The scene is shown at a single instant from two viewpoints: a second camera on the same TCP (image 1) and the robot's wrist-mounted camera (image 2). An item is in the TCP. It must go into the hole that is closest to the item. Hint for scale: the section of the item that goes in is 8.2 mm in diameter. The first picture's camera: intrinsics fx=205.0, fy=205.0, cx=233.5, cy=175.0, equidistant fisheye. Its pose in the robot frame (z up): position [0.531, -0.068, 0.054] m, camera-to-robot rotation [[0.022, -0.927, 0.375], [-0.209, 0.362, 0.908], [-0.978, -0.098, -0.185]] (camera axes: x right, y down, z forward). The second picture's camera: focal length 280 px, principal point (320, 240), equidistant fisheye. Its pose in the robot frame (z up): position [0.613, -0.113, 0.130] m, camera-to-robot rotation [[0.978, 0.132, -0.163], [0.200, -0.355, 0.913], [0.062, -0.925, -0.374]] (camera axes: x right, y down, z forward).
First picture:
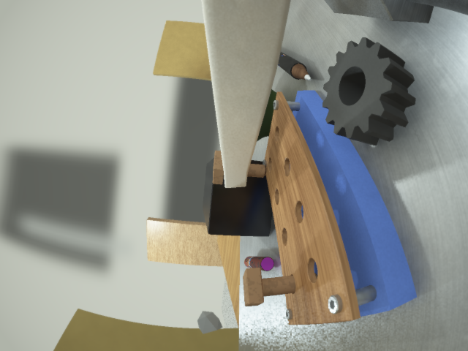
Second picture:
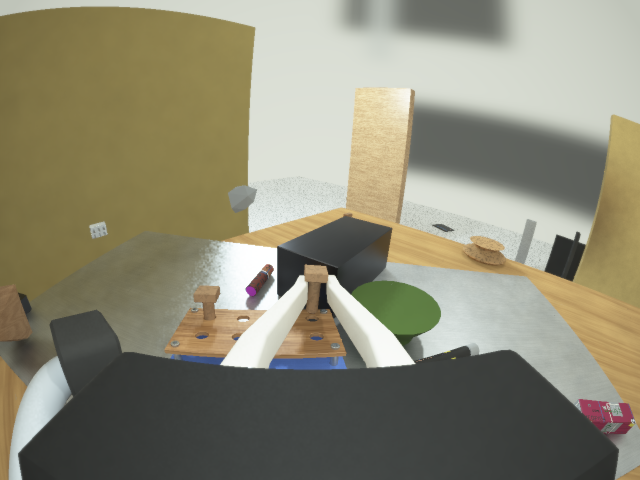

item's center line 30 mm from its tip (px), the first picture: (218, 167)
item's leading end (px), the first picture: (265, 171)
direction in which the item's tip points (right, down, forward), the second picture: [-0.10, 0.96, 0.27]
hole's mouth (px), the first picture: (270, 165)
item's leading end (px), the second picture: (311, 311)
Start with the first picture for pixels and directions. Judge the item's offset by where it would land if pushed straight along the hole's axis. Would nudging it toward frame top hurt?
No
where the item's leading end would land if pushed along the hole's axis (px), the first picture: (268, 171)
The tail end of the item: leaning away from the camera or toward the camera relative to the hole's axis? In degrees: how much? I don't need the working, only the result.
toward, 0.8°
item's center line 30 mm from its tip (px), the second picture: (315, 273)
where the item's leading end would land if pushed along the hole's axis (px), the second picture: (311, 314)
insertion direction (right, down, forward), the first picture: [1.00, -0.01, 0.06]
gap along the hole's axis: 1.9 mm
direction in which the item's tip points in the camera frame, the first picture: [0.99, 0.08, 0.07]
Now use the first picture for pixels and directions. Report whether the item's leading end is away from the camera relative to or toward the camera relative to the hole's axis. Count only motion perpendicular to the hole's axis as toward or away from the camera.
away
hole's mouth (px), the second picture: (312, 318)
